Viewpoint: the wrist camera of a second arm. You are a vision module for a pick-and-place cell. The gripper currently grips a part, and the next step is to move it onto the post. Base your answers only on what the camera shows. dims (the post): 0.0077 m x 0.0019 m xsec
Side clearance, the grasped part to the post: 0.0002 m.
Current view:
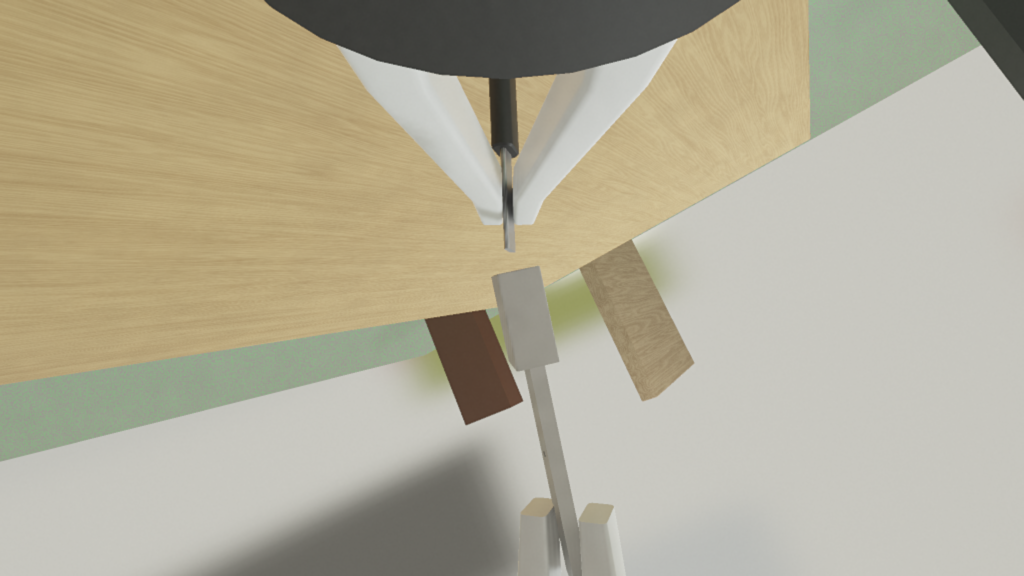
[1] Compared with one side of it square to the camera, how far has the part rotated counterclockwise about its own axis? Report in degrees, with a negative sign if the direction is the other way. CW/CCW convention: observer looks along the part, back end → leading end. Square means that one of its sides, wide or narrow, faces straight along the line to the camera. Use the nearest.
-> -8

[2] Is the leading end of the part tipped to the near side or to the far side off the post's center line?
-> near side

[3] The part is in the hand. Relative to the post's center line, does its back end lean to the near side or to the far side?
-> far side

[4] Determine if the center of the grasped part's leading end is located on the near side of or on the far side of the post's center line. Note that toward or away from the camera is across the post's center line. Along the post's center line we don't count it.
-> near side

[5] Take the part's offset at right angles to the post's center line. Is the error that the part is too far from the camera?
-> No

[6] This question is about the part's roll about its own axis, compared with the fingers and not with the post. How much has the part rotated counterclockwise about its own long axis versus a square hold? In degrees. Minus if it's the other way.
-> -29

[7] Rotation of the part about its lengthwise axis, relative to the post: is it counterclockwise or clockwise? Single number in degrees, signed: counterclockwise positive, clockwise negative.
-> -23

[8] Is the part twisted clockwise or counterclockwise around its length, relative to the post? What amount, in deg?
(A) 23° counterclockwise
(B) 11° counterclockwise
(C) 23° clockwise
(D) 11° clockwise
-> C

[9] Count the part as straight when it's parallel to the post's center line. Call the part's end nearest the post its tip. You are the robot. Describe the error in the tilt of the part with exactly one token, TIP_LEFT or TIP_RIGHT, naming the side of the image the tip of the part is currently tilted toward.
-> TIP_LEFT

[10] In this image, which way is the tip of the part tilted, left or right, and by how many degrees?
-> Left, 9 degrees

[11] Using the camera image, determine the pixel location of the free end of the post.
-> (510, 250)

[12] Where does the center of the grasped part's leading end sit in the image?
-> (513, 271)

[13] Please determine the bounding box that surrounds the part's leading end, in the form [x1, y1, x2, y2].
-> [490, 265, 540, 276]

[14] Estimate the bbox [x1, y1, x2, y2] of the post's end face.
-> [504, 248, 515, 252]

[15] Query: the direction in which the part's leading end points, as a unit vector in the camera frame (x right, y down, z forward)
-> [-0.21, -0.98, -0.02]

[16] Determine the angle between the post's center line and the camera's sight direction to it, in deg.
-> 79

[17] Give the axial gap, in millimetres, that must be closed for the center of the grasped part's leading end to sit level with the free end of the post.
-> 10.6 mm

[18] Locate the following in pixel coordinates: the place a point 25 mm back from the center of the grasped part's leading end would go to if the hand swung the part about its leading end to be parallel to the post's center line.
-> (518, 369)

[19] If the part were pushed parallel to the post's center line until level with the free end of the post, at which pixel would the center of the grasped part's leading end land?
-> (511, 230)
